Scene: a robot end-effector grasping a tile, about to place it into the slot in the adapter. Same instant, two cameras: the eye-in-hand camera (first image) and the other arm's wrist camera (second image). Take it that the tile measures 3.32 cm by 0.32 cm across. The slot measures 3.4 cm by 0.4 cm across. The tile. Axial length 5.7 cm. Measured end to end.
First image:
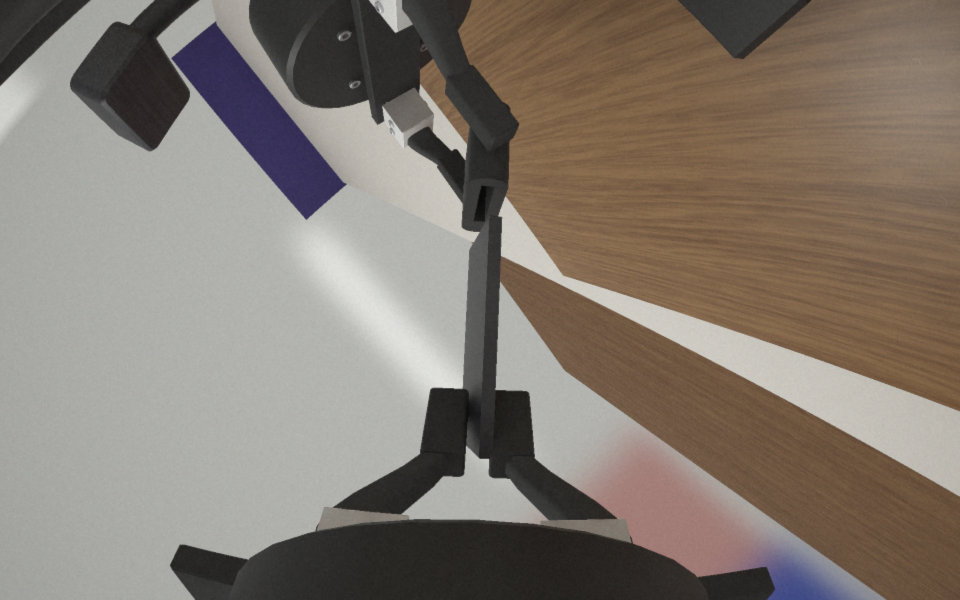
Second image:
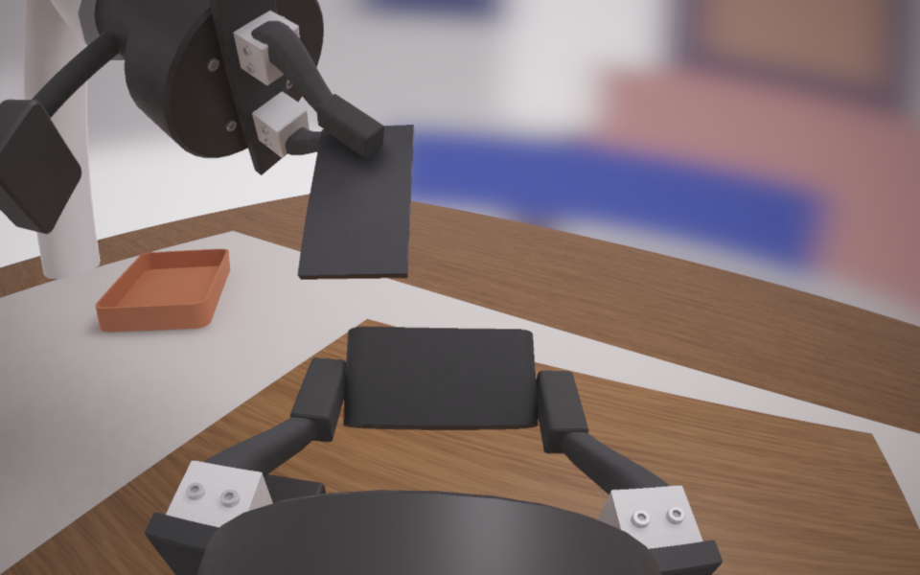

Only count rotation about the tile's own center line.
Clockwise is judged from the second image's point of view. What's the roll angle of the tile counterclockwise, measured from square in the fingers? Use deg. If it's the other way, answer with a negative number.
9.6
